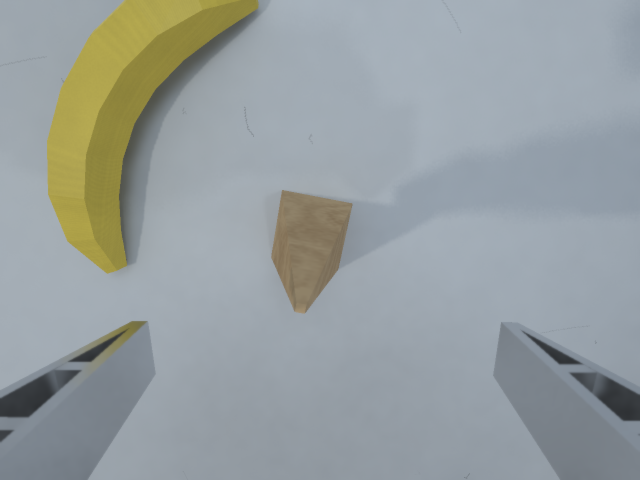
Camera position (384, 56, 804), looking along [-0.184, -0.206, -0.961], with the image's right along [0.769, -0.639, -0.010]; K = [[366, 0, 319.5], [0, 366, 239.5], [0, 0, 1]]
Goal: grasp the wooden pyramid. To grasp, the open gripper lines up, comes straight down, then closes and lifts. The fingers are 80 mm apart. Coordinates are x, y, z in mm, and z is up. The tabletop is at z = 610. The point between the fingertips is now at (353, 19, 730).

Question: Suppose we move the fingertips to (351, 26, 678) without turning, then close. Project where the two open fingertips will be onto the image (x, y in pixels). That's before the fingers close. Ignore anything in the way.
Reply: (196, 260) and (416, 261)

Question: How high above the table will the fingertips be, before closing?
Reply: 68 mm

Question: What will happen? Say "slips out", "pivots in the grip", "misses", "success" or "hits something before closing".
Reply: success

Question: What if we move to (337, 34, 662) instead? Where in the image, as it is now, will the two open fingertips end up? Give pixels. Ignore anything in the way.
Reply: (172, 253) and (367, 253)

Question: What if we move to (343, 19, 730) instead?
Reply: (123, 371) and (460, 373)
